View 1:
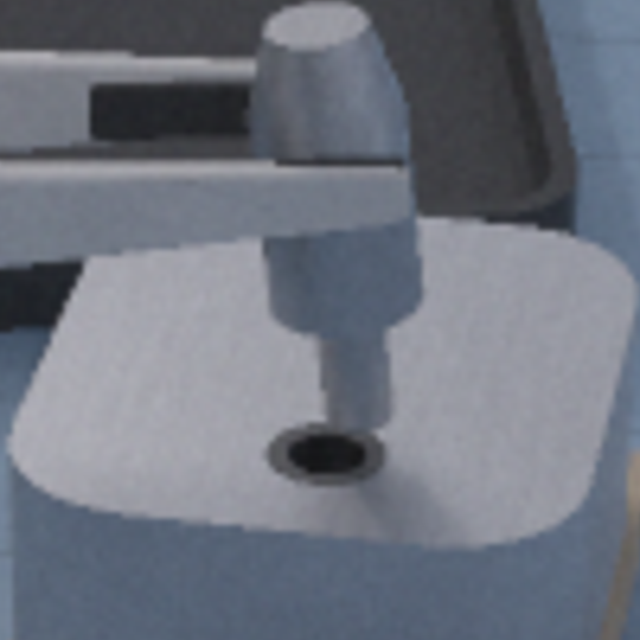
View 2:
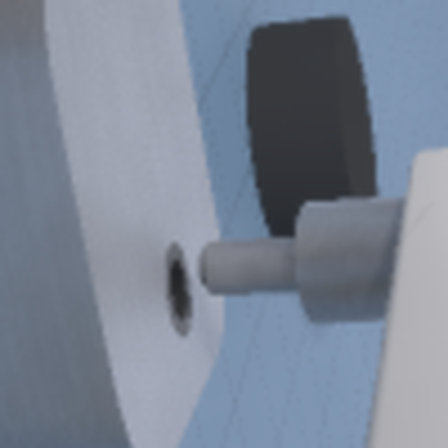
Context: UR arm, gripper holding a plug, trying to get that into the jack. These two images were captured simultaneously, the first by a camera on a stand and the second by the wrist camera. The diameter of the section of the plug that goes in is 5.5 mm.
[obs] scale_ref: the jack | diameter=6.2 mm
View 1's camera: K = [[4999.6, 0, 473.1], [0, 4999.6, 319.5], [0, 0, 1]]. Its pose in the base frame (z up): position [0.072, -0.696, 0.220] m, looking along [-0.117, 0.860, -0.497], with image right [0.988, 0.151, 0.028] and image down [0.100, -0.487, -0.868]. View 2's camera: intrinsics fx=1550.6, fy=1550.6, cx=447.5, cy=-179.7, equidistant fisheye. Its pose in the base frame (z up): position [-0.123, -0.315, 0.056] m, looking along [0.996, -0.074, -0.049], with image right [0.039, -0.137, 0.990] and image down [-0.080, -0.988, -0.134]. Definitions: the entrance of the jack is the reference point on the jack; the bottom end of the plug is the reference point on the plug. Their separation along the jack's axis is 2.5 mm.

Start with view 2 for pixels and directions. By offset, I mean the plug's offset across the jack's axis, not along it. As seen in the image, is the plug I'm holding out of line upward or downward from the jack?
upward
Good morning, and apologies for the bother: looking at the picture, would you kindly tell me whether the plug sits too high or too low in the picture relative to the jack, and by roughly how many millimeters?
Too high, by 2 mm
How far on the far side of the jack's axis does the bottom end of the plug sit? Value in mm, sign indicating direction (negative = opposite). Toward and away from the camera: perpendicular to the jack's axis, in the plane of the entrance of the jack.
2
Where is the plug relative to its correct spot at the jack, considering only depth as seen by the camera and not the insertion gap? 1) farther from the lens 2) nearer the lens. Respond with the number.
1
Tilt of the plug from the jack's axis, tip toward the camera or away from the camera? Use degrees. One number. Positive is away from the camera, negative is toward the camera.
6
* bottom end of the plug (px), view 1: x=361, y=423
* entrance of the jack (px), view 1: x=327, y=454
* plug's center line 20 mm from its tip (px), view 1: x=335, y=196
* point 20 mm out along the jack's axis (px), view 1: x=330, y=229
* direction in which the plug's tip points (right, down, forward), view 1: [0.09, 0.87, 0.48]
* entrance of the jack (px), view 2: x=178, y=290
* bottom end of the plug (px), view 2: x=205, y=268
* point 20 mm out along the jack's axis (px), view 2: x=380, y=271
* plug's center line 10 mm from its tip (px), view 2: x=302, y=264
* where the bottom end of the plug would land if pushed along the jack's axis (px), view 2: x=181, y=270
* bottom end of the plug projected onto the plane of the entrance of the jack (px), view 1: x=360, y=450
